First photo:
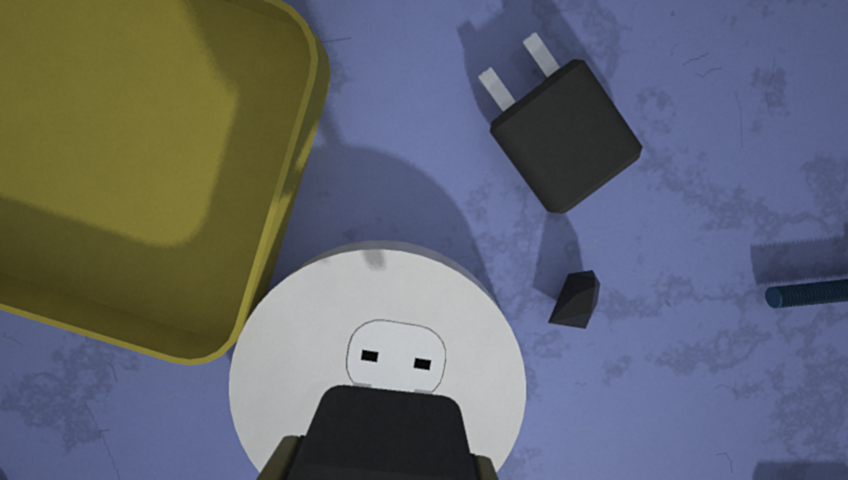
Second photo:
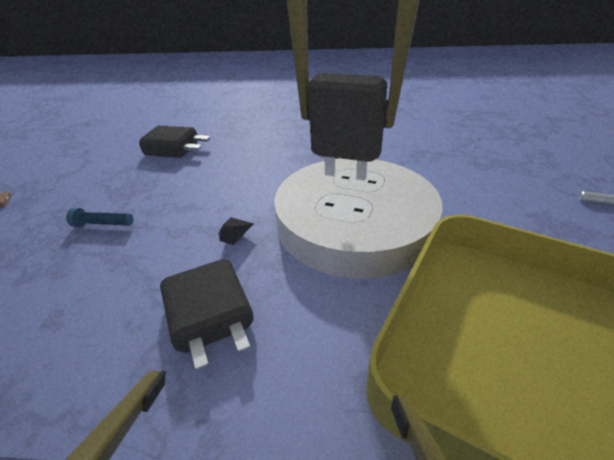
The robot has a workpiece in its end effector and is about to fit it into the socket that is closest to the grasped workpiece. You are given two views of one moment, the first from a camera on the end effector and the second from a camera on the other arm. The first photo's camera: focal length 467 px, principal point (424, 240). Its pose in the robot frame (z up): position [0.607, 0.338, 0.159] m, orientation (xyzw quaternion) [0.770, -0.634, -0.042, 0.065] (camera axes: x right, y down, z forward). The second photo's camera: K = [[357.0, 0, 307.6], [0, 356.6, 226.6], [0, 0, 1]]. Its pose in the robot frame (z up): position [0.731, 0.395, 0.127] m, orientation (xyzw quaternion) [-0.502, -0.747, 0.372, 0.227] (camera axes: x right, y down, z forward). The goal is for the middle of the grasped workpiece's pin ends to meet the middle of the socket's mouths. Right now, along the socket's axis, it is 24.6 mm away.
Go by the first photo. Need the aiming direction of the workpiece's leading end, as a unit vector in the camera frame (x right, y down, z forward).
[-0.03, -0.12, 0.99]
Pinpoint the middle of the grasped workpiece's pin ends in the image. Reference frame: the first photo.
(392, 391)
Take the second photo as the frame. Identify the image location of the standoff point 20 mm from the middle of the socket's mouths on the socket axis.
(344, 183)
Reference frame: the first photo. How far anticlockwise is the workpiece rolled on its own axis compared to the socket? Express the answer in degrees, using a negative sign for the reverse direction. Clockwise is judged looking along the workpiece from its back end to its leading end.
+2
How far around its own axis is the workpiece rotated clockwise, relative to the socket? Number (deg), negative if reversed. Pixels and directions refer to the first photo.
-2
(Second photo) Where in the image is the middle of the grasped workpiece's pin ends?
(345, 176)
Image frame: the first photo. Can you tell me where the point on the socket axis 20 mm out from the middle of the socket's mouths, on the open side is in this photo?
(393, 382)
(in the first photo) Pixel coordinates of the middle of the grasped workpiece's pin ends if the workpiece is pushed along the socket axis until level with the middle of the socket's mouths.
(395, 363)
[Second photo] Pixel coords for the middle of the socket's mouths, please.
(343, 207)
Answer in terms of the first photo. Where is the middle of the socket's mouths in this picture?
(396, 360)
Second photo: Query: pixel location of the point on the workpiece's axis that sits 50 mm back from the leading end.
(346, 105)
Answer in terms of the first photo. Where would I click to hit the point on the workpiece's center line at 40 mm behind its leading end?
(386, 455)
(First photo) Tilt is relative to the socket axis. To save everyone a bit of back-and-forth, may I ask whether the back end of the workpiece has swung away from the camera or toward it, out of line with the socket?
Toward
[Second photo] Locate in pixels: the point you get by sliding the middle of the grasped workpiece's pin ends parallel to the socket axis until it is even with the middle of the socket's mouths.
(344, 206)
